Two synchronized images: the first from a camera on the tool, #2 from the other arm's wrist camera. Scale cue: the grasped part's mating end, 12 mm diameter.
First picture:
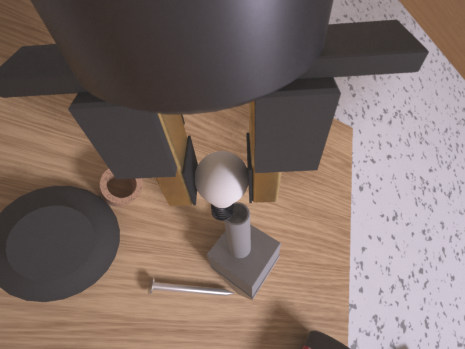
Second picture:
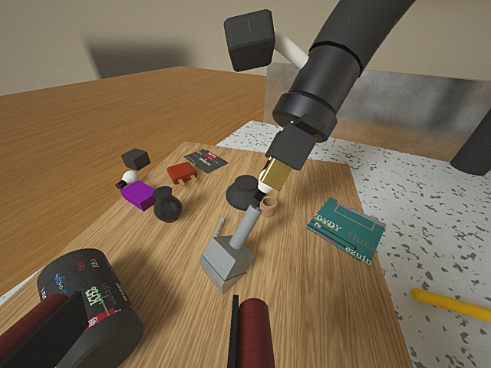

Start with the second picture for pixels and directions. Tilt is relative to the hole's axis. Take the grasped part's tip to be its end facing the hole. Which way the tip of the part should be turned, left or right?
It should be turned to the right.
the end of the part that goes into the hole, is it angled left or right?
left
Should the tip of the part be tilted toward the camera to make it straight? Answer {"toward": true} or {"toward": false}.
{"toward": true}
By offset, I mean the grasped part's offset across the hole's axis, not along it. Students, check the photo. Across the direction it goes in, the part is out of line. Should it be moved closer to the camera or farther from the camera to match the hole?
Closer
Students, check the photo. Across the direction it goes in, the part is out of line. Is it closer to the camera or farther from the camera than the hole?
Farther
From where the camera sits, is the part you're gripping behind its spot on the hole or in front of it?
Behind
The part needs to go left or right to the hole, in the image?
Right
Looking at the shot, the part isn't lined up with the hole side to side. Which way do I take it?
Right
